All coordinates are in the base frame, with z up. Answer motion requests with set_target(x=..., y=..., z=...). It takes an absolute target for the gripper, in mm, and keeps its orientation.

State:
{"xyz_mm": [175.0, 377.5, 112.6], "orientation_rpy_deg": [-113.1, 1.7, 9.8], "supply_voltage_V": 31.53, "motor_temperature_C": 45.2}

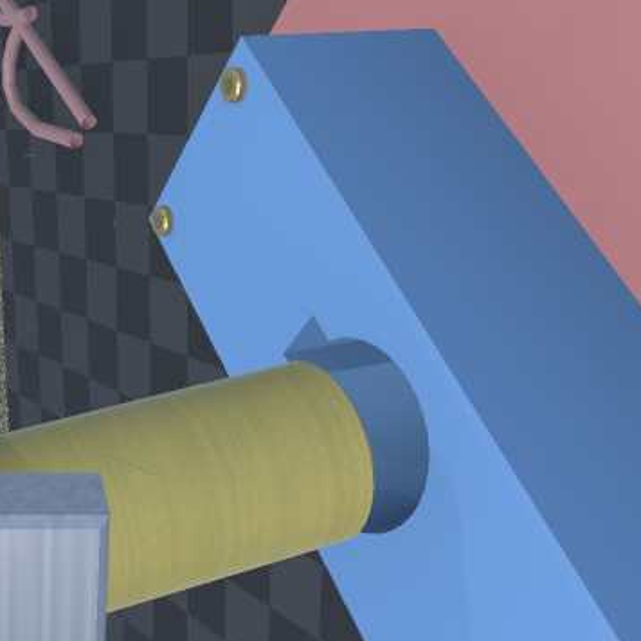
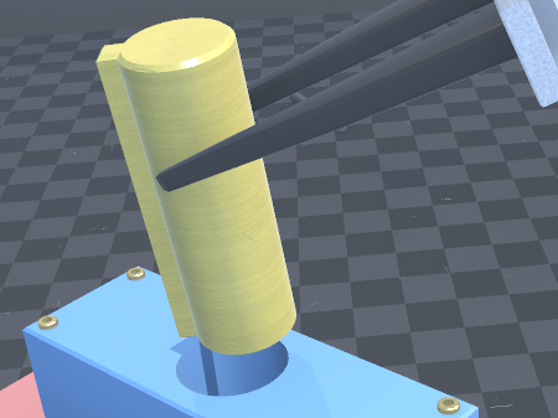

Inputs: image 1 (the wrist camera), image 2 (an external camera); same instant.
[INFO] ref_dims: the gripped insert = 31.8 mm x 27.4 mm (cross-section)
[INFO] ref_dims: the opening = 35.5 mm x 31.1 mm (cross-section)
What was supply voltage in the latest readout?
31.53 V

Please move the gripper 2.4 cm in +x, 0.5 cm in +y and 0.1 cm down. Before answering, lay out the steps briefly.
Now at [175.0, 377.5, 112.6]
Move by [24.0, 5.0, -1.0]
x: 175.0 + 24.0 = 199.0
y: 377.5 + 5.0 = 382.5
z: 112.6 - 1.0 = 111.6
So: set_target(x=199.0, y=382.5, z=111.6)

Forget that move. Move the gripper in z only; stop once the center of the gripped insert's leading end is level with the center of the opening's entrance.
set_target(x=175.0, y=377.5, z=101.7)
